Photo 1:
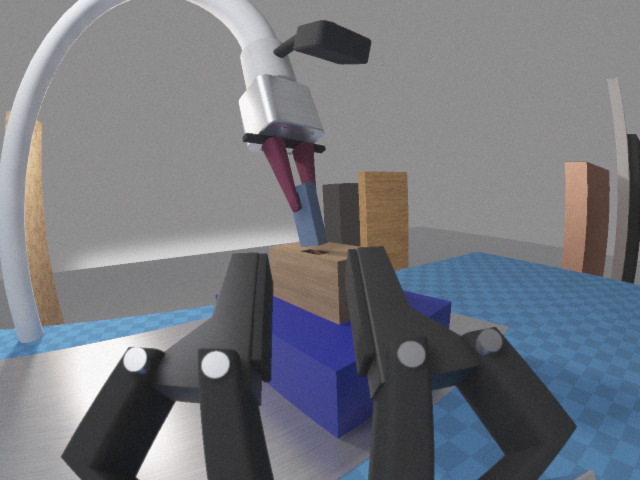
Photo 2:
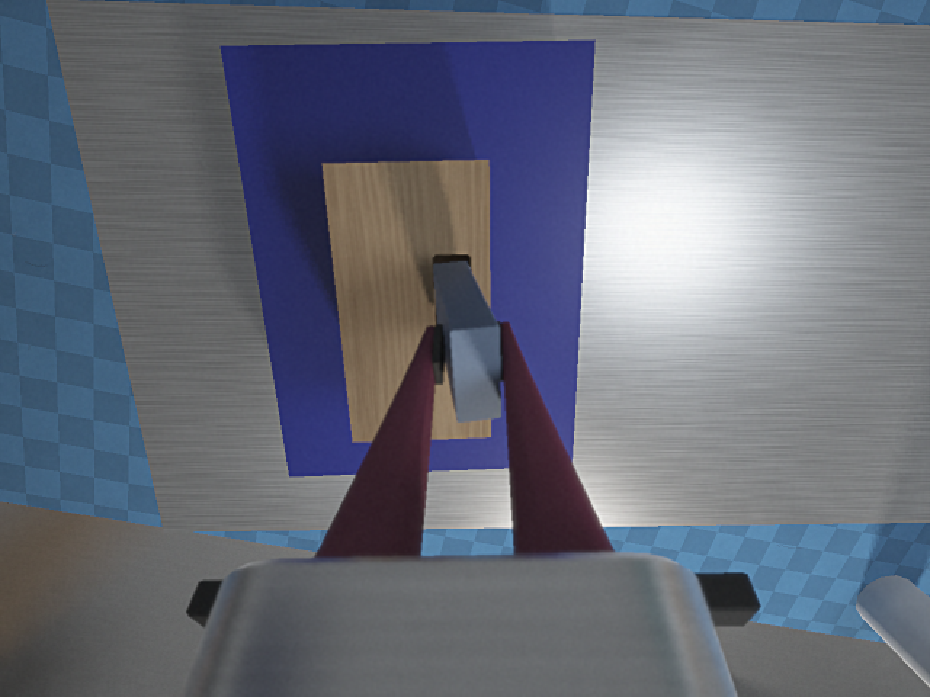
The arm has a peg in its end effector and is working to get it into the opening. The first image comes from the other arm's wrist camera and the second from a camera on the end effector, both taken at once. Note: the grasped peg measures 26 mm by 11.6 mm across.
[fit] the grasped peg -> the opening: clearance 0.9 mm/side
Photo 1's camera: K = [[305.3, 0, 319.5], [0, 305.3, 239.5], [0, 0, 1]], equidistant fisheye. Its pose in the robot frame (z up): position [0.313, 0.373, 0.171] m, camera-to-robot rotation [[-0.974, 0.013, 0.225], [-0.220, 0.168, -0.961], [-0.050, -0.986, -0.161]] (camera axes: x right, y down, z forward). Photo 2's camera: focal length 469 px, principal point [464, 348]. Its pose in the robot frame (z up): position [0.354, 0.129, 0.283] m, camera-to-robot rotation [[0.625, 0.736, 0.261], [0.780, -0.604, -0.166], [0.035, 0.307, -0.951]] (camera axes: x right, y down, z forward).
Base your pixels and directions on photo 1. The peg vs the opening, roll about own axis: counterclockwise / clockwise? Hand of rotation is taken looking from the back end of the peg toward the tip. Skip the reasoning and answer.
counterclockwise

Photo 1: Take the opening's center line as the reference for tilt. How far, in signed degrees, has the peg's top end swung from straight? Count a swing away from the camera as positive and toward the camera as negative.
+3.3°

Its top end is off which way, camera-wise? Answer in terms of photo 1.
Away from the camera.

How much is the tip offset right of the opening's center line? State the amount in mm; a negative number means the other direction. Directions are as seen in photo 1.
-0.2

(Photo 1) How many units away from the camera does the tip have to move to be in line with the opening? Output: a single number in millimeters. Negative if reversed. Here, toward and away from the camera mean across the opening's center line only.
-0.7
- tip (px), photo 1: [314, 245]
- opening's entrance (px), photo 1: [314, 251]
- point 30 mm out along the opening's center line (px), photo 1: [312, 218]
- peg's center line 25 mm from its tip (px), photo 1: [307, 218]
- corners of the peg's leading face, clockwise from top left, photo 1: [300, 247], [309, 244], [328, 242], [318, 245]
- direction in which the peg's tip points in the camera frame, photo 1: [0.22, 0.97, 0.11]
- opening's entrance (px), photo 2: [452, 293]
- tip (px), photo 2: [452, 298]
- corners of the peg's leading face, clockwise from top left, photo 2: [432, 263], [466, 260], [470, 330], [438, 333]
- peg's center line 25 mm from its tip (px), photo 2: [461, 327]
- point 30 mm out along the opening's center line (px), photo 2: [453, 312]
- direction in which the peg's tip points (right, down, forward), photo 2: [-0.14, -0.44, 0.89]
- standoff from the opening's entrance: 6.1 mm
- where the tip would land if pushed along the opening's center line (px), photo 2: [452, 295]
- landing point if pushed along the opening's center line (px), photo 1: [314, 251]

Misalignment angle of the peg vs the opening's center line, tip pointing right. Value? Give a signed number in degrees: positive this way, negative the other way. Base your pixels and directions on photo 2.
-5.8

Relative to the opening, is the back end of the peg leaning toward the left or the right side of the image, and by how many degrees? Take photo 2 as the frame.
Toward the right side, 5.8 degrees
